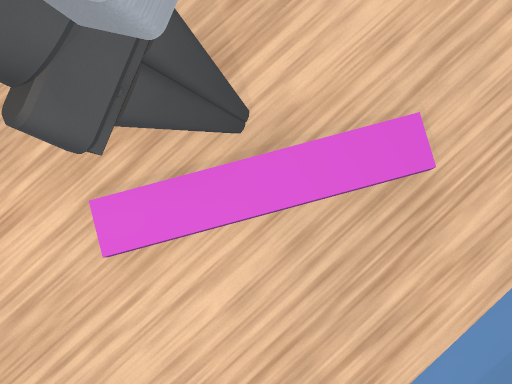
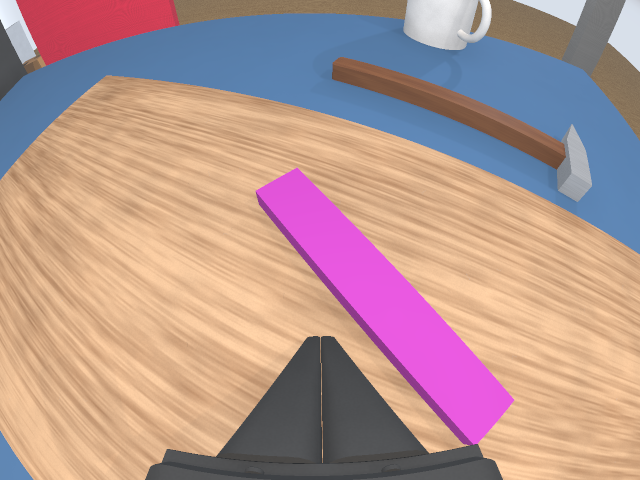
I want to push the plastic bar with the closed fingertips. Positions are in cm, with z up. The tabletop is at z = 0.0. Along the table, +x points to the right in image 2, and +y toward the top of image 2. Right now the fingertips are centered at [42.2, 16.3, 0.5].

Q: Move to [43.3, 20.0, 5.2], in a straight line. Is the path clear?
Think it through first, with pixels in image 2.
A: Path of the gripper's tip: [320, 339] to [349, 206]
Height above the table: 0.5 cm to 5.2 cm
Nothing is in the way.
Answer: Yes.
